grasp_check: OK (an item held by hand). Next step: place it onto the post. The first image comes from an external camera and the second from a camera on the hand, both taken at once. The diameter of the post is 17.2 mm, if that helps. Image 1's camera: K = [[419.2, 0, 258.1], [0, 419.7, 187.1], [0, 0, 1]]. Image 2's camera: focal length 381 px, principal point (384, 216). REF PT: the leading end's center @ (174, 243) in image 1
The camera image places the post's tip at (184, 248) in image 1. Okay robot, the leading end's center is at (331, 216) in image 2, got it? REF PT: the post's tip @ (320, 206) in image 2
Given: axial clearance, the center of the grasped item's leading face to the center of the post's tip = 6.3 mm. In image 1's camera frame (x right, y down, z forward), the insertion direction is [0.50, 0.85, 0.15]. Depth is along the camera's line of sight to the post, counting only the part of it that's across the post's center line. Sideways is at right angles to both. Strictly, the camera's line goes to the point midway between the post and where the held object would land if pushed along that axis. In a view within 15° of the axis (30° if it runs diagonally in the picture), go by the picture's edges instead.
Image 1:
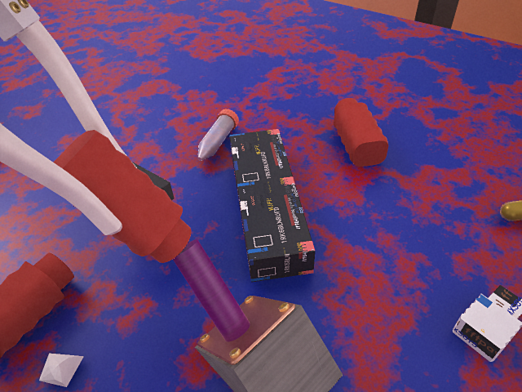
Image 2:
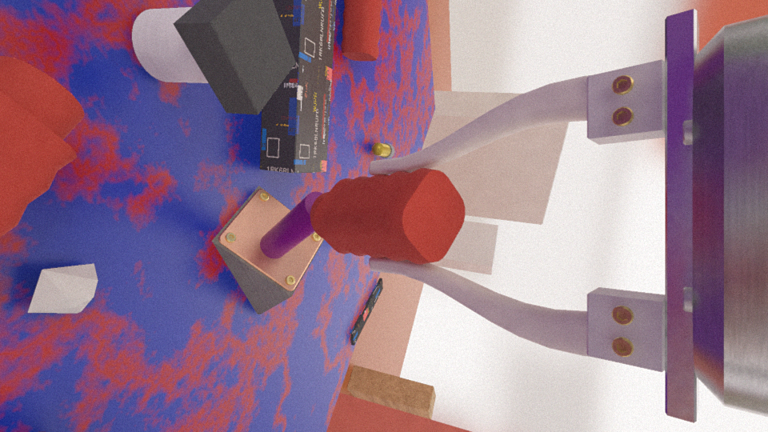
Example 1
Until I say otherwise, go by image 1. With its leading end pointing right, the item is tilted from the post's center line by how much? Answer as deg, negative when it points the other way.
+14
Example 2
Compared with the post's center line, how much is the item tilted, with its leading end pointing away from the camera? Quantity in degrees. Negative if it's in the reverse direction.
+19
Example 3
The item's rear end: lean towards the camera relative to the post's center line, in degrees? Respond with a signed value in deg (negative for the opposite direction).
+19
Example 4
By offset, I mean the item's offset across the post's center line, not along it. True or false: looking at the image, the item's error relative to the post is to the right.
False
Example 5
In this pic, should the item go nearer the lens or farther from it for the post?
Farther
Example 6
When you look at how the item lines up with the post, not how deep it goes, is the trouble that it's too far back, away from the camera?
No
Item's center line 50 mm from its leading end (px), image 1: (102, 182)
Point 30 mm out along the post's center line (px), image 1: (155, 202)
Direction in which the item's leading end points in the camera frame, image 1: [0.58, 0.65, 0.50]
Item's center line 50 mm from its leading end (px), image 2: (398, 216)
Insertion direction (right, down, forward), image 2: [-0.61, 0.40, 0.68]
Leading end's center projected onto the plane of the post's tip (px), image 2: (325, 221)
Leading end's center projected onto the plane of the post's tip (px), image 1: (180, 253)
